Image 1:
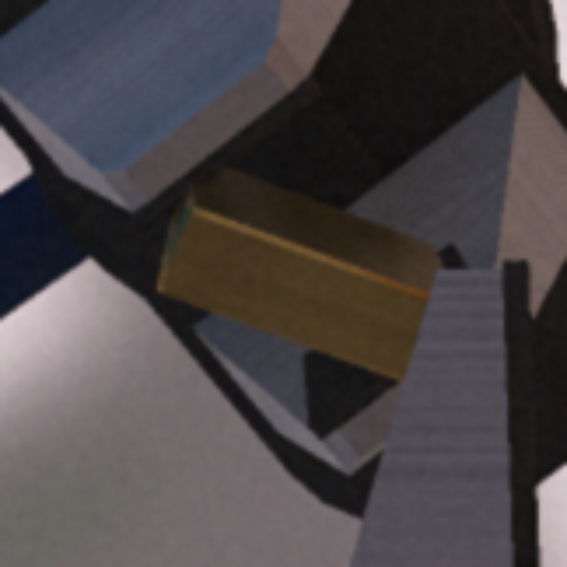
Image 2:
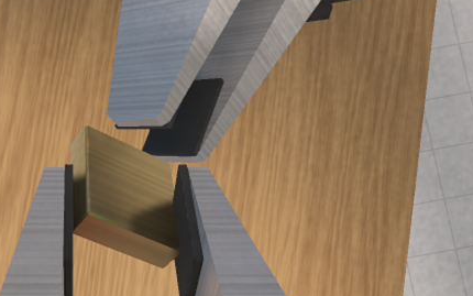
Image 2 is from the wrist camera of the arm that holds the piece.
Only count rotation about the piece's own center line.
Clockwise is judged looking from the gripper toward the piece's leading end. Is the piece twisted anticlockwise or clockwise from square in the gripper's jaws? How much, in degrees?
31.0° clockwise
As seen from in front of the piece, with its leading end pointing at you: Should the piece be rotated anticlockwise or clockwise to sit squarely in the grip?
Clockwise
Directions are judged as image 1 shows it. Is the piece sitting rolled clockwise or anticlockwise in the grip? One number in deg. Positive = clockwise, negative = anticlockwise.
-31.0
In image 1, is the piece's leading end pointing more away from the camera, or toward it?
Toward
